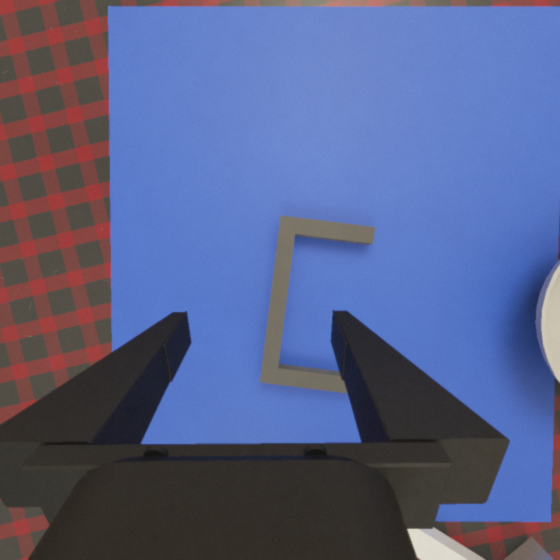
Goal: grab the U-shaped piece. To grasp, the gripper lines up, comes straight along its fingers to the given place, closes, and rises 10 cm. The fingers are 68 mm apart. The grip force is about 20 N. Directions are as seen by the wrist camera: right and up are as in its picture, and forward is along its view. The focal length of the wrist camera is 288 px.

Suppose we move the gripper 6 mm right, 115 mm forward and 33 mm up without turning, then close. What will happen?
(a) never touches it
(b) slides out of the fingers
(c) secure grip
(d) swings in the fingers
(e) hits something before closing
c

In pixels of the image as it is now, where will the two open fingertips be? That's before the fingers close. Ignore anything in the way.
[237, 267] and [314, 266]

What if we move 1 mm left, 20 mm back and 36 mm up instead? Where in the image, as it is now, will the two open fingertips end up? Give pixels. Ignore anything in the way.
[171, 247] and [338, 245]

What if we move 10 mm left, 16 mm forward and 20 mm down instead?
[179, 360] and [307, 359]
